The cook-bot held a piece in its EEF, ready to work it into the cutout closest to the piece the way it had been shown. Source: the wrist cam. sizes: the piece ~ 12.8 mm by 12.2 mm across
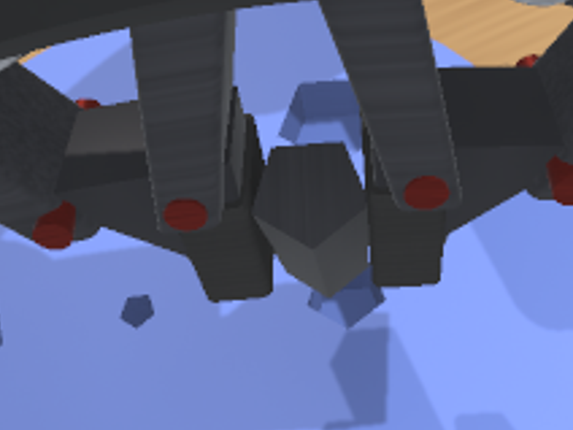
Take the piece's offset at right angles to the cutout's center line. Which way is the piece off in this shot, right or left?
It's off to the left.
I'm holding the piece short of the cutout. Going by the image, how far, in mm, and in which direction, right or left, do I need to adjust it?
2.2 mm, right
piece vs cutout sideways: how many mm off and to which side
2.2 mm, left
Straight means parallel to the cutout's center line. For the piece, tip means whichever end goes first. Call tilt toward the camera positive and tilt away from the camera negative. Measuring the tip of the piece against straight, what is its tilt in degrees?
-15°
